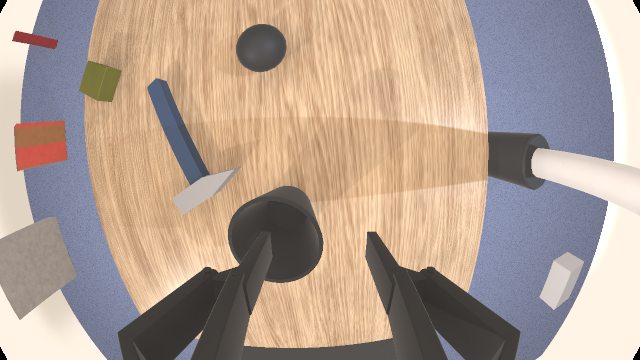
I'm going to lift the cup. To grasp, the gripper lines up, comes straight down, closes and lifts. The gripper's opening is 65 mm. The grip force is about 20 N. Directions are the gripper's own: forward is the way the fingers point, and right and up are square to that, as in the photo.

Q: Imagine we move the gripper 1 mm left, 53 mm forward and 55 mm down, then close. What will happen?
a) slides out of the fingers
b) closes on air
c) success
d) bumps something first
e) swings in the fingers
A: d
